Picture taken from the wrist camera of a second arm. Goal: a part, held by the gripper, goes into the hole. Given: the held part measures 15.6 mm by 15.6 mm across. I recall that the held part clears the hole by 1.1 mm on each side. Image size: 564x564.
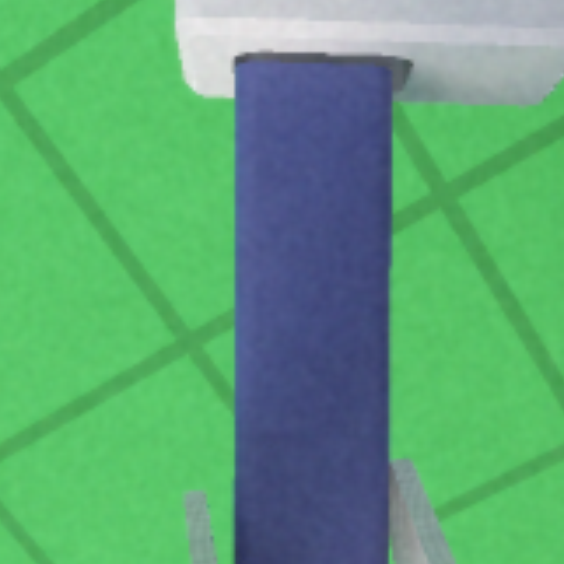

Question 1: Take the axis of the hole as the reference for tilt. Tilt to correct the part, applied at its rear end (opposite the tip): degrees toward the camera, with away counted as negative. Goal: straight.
-4°
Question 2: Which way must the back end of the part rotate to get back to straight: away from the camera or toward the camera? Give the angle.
Away from the camera, 4°
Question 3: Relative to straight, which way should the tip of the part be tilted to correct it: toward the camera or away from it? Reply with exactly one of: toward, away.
toward
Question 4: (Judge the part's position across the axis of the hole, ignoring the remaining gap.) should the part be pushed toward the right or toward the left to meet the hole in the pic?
toward the right
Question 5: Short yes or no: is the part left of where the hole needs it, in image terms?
Yes
